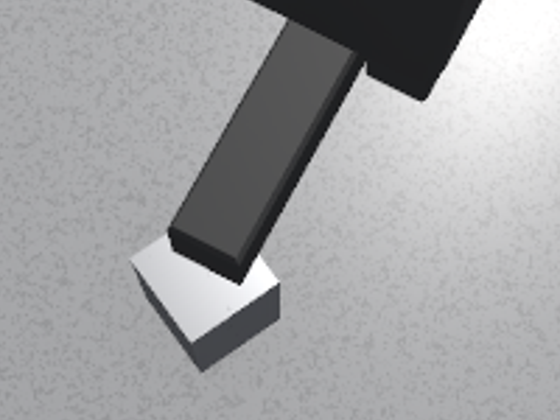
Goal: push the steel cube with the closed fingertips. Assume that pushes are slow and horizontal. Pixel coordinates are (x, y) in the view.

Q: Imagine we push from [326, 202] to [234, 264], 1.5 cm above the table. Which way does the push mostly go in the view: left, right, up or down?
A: left

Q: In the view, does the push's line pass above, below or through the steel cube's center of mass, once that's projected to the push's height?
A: Through it

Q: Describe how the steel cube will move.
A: It slides along with almost no turn.
